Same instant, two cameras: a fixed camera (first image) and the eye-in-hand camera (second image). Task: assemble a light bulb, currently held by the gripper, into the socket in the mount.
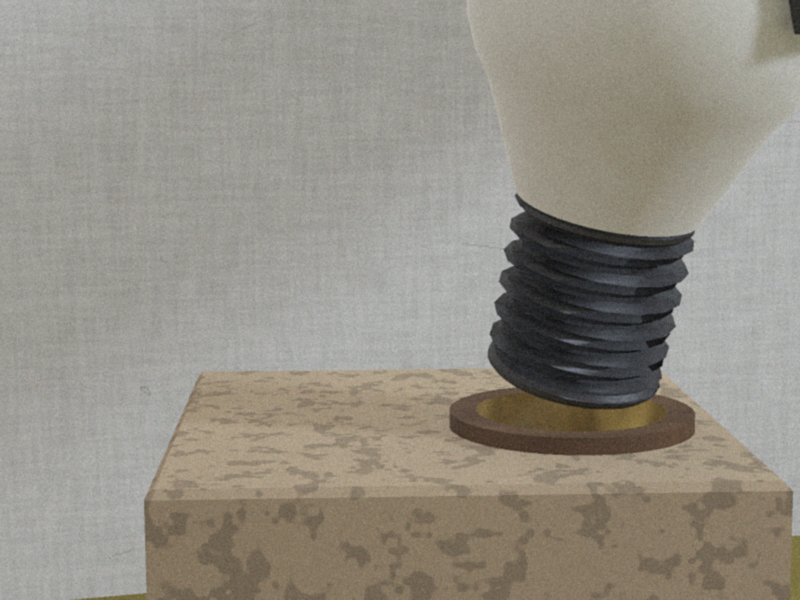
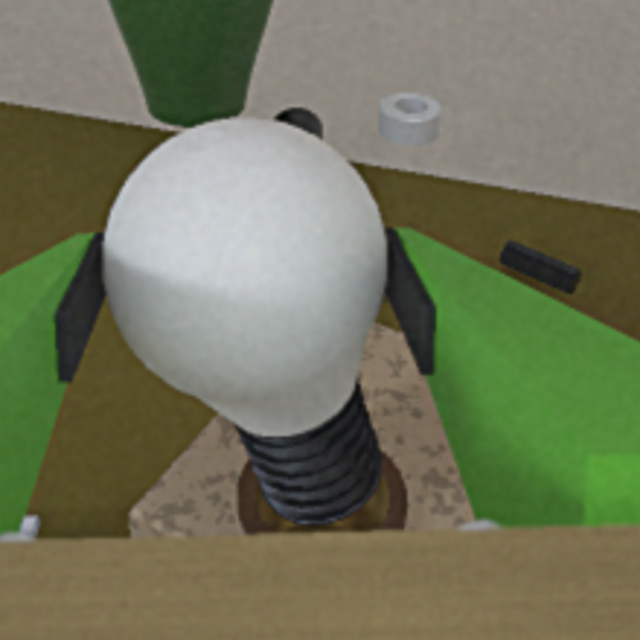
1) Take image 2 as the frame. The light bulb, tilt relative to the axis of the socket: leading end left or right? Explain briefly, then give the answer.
Leading end at (323, 474)
50 mm back along its center line: (255, 286)
If it were straight, that would be at (331, 276)
The difference has a component of 75.4 px left
At about 5.61 px/mm, that's 75.4 / 5.61 = 13.4 mm
Its top leans asin(13.4 / 50) = 16° that way, so its leading end points right
So: right
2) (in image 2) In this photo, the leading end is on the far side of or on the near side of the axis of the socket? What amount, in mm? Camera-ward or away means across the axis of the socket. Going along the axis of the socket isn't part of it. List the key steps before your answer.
Image 2: leading end at (323, 474), socket at (321, 492)
Image 1: leading end at (571, 373), socket at (571, 409)
Let g be the gap along the axis, d the offset away from image 2's camera, and s the offset to the right in image 2
s ≈ 0.1 mm
In image 2 it looks 3.4 mm out along the axis: 0.65 g + 0.76 d = 3.4
In image 1 it looks 5.3 mm out along the axis: 0.98 g - 0.13 d + 0.17 s = 5.3
Solving: g = 5.4 mm, d = -0.1 mm
So: 0.1 mm to the near side
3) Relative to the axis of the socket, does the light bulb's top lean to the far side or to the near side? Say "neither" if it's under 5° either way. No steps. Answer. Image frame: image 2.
neither
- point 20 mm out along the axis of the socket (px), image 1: (573, 272)
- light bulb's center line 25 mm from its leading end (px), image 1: (606, 210)
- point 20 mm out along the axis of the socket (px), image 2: (324, 421)
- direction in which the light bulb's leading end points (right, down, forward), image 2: [0.27, 0.84, 0.46]
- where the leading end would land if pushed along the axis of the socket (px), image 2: (322, 493)
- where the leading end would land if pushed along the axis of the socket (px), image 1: (571, 409)
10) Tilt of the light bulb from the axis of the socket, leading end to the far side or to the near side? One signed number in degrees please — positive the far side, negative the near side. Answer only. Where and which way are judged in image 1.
12
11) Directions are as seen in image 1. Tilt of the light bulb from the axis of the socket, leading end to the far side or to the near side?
far side
